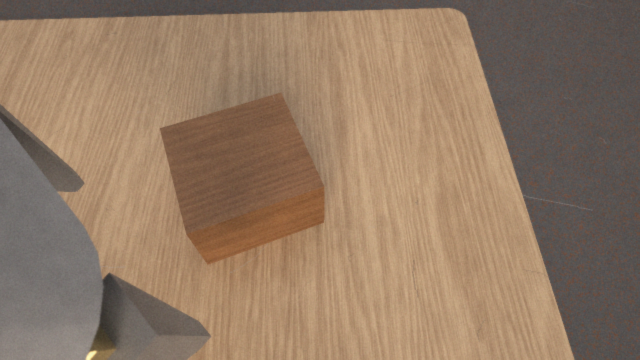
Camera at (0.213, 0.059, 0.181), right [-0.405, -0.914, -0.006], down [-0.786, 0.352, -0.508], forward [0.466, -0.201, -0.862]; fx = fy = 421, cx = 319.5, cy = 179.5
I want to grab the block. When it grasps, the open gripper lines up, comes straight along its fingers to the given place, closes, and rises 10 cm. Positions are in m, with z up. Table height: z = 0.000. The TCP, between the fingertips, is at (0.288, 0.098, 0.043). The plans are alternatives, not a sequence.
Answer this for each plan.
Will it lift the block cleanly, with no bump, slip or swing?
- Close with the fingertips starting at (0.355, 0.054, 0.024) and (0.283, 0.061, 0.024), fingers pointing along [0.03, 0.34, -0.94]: Yes.
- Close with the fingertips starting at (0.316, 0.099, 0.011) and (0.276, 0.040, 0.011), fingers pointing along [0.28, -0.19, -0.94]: No.
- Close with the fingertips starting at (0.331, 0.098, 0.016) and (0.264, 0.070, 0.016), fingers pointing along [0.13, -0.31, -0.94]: No.
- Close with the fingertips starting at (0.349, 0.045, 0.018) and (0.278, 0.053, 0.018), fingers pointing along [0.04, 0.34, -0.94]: Yes.
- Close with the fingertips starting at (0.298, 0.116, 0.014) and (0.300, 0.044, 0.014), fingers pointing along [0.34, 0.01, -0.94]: No.
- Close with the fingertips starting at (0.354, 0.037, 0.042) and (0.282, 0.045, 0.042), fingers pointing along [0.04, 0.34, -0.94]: No.
